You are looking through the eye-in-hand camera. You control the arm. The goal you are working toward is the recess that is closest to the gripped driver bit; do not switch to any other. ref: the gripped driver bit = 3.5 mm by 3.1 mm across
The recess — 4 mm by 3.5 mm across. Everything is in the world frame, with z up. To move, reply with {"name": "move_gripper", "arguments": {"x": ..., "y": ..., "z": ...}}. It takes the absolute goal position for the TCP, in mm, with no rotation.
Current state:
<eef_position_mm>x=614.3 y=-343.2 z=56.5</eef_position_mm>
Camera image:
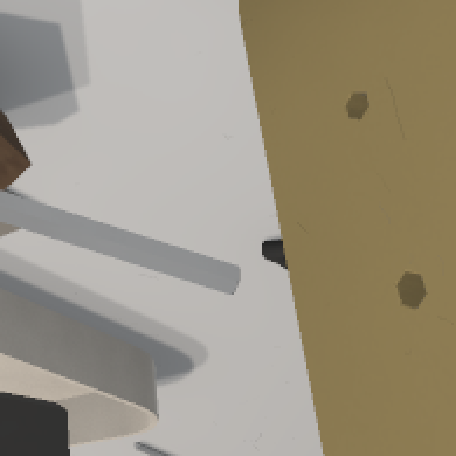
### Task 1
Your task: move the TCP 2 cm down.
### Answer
{"name": "move_gripper", "arguments": {"x": 614.3, "y": -343.2, "z": 36.5}}
